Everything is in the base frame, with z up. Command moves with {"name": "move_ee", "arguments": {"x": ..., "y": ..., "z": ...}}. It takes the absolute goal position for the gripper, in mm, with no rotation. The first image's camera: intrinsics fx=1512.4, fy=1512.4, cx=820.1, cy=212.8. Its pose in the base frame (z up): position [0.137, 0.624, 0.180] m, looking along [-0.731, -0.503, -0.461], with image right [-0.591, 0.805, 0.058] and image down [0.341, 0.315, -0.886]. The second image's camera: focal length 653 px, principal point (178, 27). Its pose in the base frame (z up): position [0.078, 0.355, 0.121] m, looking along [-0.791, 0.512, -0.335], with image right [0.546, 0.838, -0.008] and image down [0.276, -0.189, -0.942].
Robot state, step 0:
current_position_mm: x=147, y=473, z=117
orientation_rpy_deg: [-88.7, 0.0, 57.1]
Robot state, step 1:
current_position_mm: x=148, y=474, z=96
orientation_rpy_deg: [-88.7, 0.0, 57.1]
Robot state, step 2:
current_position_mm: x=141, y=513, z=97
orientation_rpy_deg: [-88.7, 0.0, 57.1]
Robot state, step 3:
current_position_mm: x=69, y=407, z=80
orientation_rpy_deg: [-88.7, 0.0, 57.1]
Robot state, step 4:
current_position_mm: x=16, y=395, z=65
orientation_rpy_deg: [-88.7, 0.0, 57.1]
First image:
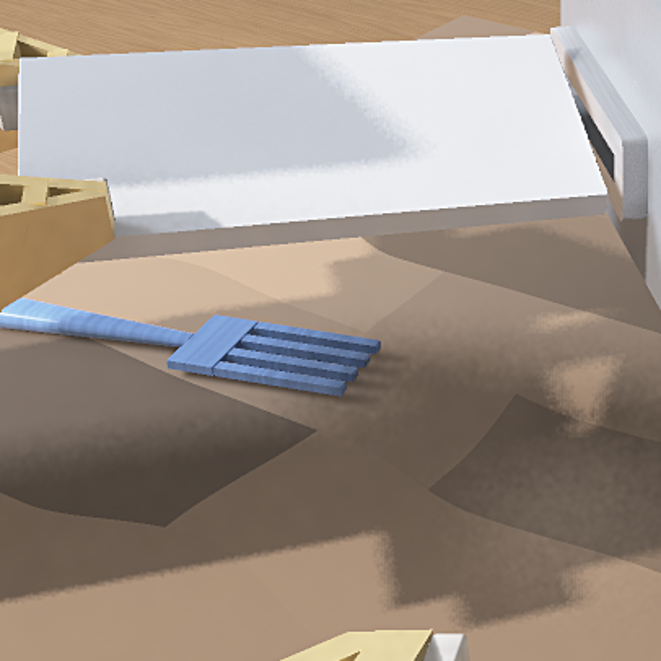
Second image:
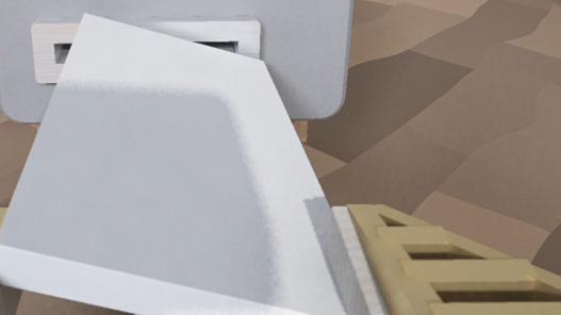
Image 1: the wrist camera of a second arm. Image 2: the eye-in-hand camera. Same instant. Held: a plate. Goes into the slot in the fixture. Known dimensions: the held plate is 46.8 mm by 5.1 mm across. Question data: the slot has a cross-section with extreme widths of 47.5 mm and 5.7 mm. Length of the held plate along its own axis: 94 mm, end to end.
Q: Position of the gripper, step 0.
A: x=147, y=473, z=117
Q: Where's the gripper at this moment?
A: x=16, y=395, z=65
